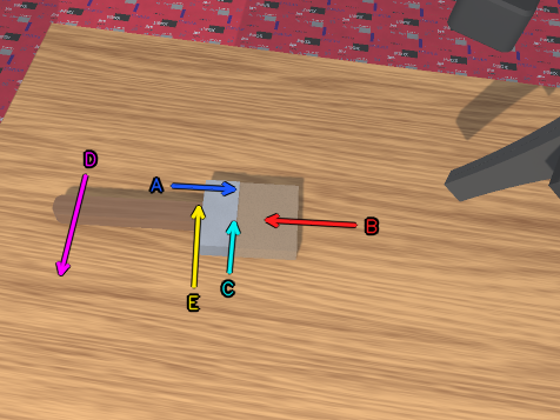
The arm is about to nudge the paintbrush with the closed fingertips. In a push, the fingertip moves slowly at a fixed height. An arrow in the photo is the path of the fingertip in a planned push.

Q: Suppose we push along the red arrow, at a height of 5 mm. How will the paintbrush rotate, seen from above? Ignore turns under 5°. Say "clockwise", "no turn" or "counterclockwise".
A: no turn
